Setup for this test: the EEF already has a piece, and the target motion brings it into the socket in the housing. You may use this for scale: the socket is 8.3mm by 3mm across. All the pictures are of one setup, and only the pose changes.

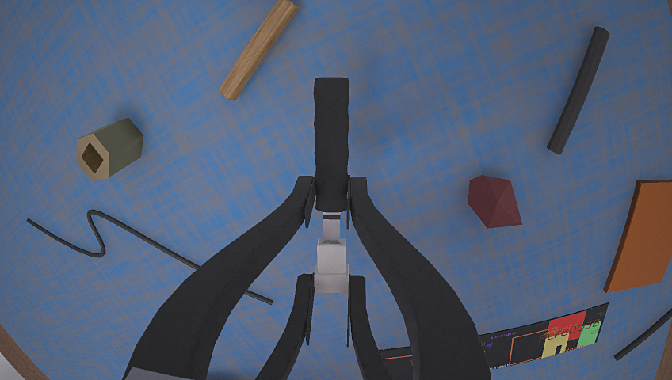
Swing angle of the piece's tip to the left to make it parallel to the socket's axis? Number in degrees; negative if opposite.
0.0

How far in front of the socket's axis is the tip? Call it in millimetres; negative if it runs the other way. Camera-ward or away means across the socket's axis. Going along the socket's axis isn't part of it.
0.0

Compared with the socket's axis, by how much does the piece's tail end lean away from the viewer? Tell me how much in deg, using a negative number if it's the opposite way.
0.0

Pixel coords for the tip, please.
(331, 236)

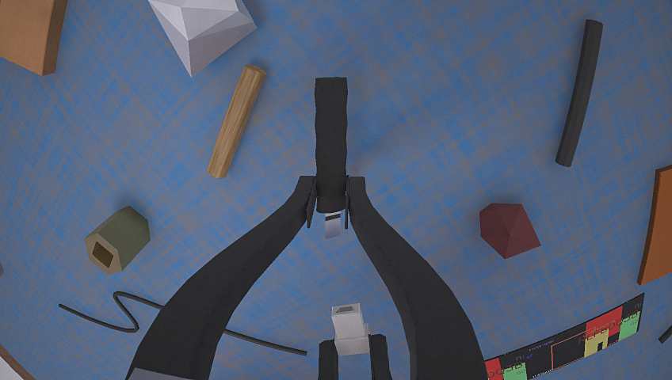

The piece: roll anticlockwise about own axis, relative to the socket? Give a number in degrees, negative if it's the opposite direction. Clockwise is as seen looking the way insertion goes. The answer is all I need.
31.9

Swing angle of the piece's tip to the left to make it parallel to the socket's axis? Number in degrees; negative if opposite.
-11.3

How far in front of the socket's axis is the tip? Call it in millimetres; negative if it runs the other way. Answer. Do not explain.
-15.0

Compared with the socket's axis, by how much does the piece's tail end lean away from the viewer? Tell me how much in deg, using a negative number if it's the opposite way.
-2.5

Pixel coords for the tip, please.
(331, 236)

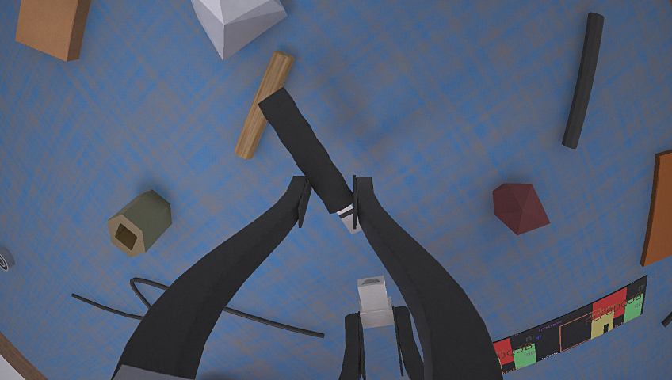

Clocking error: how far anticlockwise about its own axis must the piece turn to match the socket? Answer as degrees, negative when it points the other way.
6.6

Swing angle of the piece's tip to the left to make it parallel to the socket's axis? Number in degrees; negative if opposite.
20.1

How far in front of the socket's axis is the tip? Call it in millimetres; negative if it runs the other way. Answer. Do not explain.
-2.2

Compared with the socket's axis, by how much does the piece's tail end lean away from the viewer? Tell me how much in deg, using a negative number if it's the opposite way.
2.5

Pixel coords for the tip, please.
(359, 230)

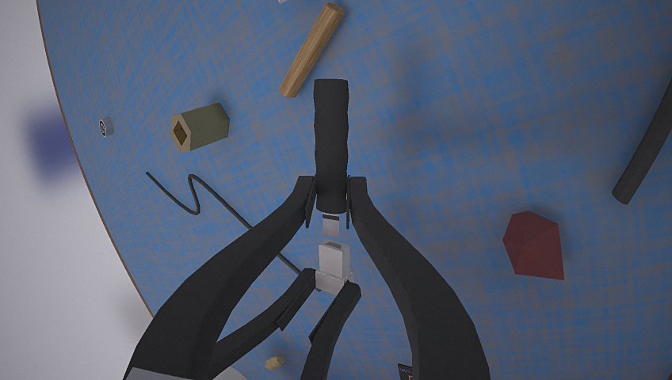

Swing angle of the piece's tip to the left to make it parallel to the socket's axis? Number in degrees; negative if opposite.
-0.5

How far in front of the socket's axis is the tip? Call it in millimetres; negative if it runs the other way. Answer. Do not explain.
1.5

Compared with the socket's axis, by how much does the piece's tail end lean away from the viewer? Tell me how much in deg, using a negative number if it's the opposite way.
-3.2

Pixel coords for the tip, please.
(331, 235)

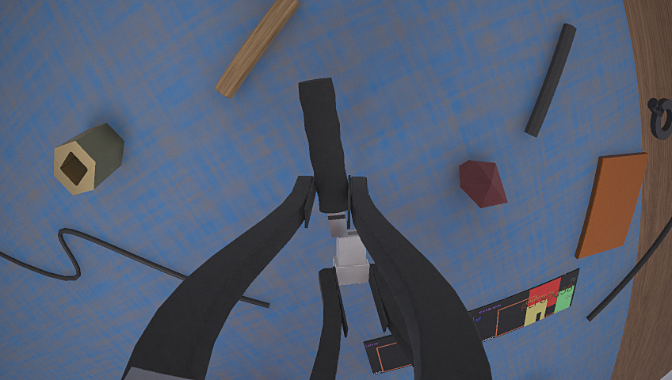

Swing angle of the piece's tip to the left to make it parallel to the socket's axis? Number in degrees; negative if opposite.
8.3

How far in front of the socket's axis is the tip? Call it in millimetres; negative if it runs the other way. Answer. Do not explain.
3.2

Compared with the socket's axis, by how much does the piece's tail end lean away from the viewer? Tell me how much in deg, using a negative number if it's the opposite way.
-2.4

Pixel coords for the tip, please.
(339, 235)

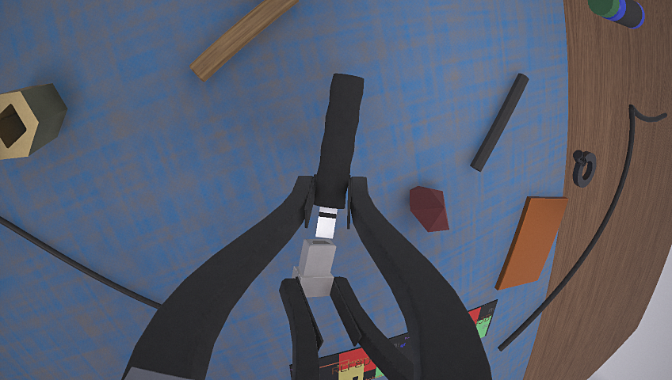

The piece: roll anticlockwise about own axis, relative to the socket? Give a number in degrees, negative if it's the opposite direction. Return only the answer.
-20.1

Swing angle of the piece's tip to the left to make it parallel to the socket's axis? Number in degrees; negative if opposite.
3.7

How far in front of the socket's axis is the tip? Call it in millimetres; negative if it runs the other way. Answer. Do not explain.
0.8

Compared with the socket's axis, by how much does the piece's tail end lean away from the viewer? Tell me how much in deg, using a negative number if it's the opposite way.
7.0

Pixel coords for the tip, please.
(323, 237)

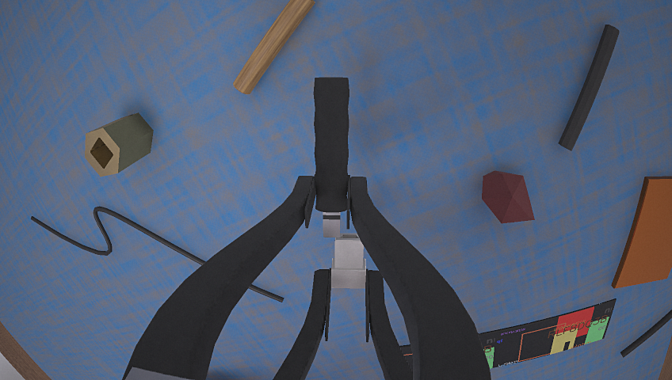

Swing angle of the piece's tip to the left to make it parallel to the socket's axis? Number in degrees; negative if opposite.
0.0

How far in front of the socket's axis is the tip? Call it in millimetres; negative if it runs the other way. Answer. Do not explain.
0.2

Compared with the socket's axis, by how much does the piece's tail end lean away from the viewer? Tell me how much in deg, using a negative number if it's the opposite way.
0.0

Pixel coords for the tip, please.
(331, 236)

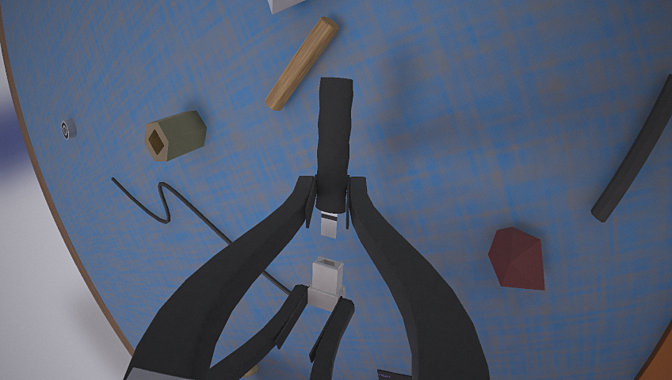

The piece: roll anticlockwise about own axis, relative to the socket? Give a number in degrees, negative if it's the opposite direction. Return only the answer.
0.0

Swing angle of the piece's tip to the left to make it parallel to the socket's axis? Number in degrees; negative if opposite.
0.0

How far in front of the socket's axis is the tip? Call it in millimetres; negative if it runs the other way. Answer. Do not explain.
0.0

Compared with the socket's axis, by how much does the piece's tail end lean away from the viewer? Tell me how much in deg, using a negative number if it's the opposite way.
0.0

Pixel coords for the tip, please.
(329, 235)
